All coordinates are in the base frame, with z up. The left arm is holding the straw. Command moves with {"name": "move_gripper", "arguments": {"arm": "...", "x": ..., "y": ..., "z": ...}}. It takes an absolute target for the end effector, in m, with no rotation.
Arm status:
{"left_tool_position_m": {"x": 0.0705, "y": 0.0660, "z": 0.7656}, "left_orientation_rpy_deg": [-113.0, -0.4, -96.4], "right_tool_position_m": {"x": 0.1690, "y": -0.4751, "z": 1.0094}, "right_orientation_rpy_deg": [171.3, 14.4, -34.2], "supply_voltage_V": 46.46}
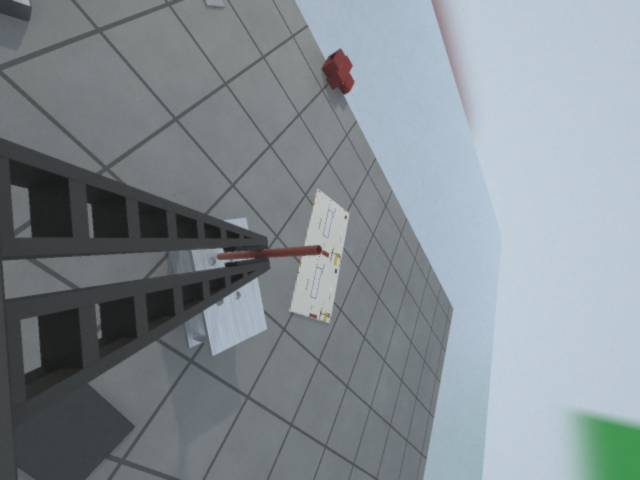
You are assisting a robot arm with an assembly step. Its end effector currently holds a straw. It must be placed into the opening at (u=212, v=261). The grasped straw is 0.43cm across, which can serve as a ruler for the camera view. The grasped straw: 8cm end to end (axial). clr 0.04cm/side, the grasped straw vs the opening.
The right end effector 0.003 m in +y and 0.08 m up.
{"name": "move_gripper", "arguments": {"arm": "right", "x": 0.1690, "y": -0.4721, "z": 1.0894}}

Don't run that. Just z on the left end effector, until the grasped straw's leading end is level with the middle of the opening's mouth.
{"name": "move_gripper", "arguments": {"arm": "left", "x": 0.0705, "y": 0.0660, "z": 0.7623}}
